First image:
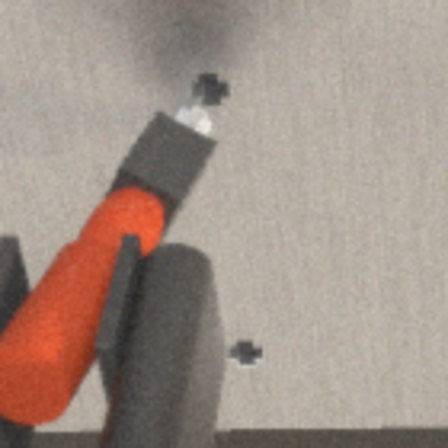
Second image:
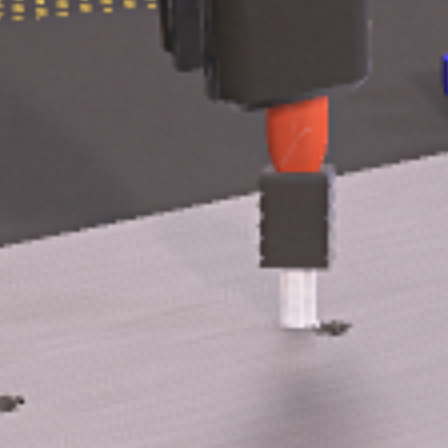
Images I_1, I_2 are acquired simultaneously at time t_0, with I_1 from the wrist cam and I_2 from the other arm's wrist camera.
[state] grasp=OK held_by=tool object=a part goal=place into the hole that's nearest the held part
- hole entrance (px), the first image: (209, 89)
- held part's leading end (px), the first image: (195, 120)
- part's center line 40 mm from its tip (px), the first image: (50, 345)
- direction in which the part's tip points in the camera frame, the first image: [0.17, -0.48, 0.86]
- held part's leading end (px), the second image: (297, 324)
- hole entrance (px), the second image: (332, 327)
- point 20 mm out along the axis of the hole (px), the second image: (322, 168)
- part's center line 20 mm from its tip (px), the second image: (297, 154)
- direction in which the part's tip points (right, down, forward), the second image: [0.01, 0.97, 0.24]
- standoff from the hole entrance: 1 mm
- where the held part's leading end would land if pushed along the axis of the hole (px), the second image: (297, 328)
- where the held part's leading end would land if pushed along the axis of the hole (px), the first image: (196, 117)
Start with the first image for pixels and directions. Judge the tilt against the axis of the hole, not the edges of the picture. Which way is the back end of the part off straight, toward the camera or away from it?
Toward the camera, by 5°.
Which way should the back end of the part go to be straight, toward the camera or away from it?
Away from the camera, by 5°.
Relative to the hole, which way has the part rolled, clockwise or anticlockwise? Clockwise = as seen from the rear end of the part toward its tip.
clockwise
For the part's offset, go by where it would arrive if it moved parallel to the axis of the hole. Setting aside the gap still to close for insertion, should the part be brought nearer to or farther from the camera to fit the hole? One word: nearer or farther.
nearer
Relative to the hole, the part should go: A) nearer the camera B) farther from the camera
A
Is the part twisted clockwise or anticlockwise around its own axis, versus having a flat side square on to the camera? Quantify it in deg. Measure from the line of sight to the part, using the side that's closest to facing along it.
Hard to tell from this view: probably between 0 degrees and 27 degrees anticlockwise. I'd look again from closer, or from another side.
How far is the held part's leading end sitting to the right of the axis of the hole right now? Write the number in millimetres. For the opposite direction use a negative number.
-1
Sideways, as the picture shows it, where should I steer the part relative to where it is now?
Further right
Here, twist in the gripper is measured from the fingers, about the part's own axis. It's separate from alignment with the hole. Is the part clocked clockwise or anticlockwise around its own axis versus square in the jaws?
clockwise
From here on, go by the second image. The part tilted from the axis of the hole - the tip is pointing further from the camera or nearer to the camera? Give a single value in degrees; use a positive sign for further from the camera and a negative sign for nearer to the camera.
-12
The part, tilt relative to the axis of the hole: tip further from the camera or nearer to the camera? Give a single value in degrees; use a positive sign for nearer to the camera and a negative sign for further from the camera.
12
